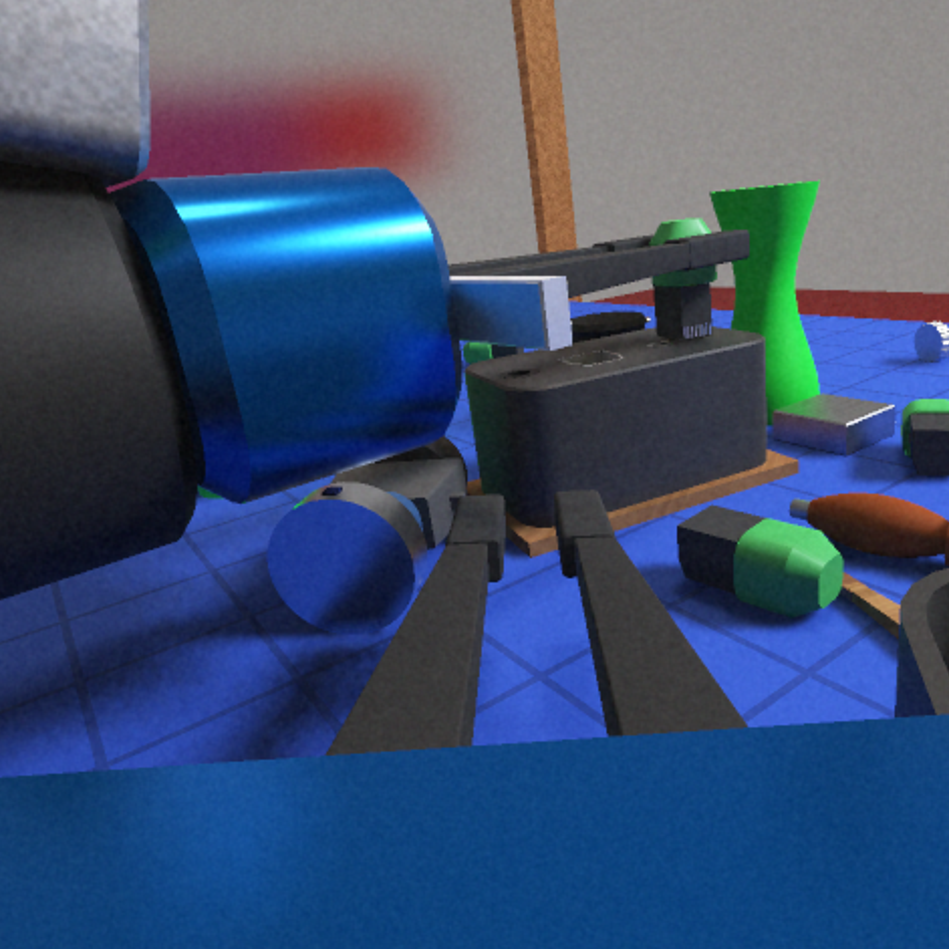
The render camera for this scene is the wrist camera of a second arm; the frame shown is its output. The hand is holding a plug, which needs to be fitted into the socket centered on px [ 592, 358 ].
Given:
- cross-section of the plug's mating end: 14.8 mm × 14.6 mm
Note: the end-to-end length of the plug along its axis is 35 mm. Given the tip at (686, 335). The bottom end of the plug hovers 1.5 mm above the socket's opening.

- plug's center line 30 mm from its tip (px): (681, 238)
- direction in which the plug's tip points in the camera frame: [0.11, 0.94, 0.33]
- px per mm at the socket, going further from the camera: 0.7
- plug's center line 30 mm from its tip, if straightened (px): (682, 238)
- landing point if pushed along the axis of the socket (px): (687, 339)
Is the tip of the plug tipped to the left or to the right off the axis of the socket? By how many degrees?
0 deg
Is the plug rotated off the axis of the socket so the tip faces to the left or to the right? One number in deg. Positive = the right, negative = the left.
0
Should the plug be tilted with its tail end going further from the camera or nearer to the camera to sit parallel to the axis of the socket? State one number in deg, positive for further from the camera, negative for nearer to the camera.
0
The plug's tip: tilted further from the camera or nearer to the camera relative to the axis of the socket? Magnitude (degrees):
0 deg
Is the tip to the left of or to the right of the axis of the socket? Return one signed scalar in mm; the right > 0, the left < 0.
29.7
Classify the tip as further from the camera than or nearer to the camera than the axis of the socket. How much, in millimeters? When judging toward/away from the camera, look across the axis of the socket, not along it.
Unclear from this view: probably between 10.0 mm further and 23.0 mm further. I'd look again from closer, or from another side.
